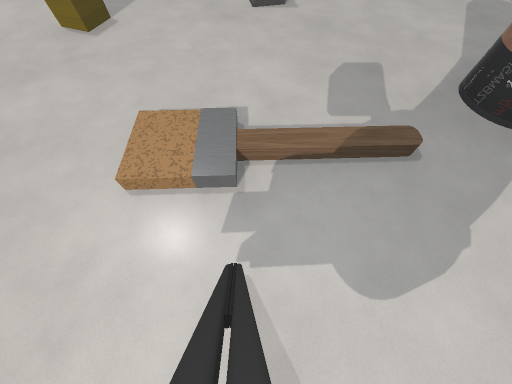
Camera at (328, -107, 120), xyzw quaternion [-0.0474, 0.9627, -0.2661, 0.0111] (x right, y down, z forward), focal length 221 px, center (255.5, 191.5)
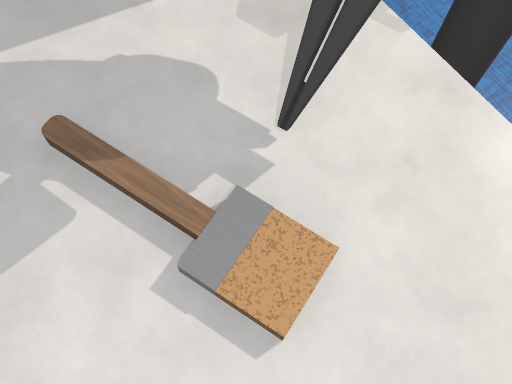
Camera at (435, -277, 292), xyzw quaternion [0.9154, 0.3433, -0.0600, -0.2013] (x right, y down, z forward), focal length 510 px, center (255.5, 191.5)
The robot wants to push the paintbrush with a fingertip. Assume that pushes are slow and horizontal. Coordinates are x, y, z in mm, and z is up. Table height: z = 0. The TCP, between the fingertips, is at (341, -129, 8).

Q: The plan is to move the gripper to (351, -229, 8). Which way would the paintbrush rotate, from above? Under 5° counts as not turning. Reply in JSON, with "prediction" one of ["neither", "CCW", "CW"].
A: {"prediction": "neither"}
